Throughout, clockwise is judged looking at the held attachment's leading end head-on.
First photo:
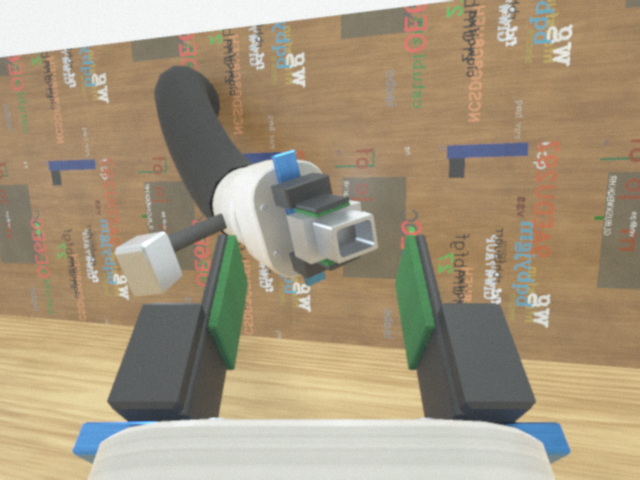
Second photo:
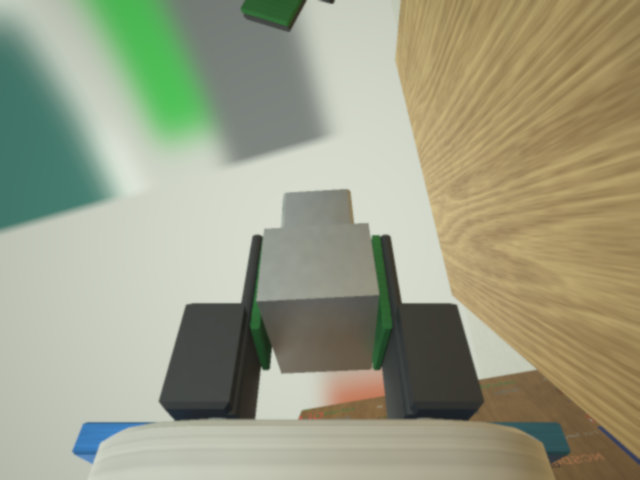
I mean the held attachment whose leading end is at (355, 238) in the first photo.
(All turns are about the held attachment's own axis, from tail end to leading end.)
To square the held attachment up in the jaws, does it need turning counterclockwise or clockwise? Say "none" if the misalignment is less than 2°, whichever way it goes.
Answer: counterclockwise
